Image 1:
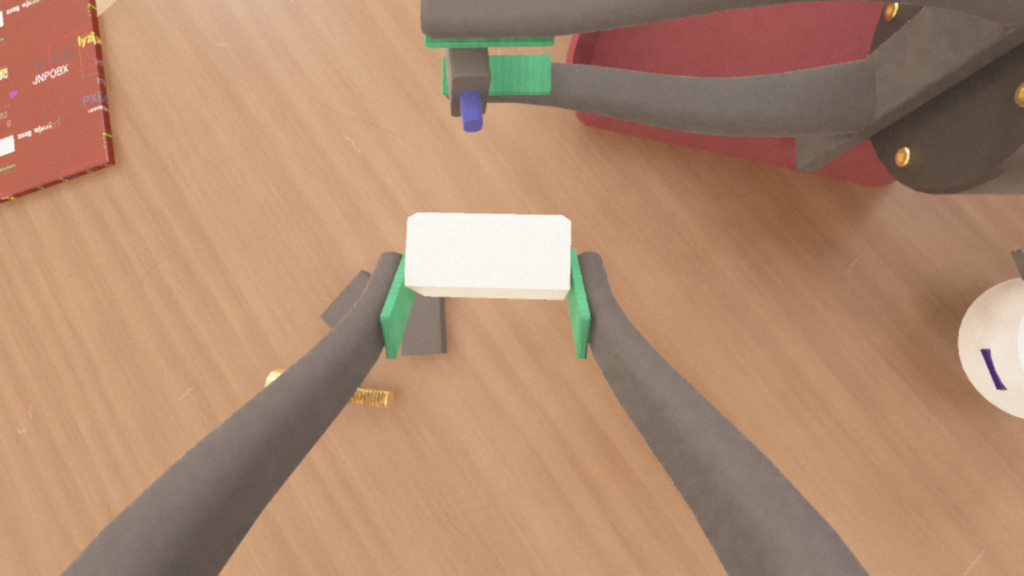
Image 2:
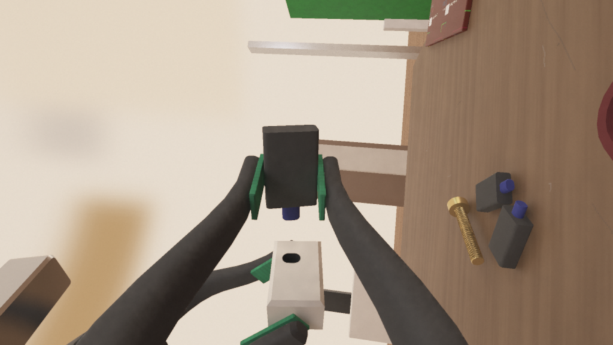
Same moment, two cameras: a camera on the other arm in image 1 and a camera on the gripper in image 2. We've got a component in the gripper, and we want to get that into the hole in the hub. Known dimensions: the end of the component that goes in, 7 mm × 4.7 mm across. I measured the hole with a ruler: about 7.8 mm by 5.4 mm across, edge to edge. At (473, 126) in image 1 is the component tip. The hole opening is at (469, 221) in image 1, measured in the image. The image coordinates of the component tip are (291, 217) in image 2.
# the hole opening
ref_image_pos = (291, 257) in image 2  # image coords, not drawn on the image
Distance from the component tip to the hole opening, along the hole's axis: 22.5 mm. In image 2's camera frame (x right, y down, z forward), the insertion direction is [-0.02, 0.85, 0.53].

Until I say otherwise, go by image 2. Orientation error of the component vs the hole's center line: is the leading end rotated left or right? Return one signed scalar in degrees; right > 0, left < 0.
0
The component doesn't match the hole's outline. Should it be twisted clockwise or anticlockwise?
clockwise
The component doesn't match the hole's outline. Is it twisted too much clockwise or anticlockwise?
anticlockwise
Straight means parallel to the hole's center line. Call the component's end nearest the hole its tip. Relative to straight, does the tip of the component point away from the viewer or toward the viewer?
toward
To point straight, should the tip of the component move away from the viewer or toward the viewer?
away
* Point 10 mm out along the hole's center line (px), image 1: (470, 178)
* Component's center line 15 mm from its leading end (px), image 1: (466, 65)
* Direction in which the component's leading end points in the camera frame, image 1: [0.11, 0.99, -0.11]
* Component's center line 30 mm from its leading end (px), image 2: (290, 144)
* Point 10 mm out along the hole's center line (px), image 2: (291, 240)
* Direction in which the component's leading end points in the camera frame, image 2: [-0.01, 0.92, 0.40]
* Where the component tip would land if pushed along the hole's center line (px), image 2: (291, 258)
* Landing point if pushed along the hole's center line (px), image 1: (469, 221)
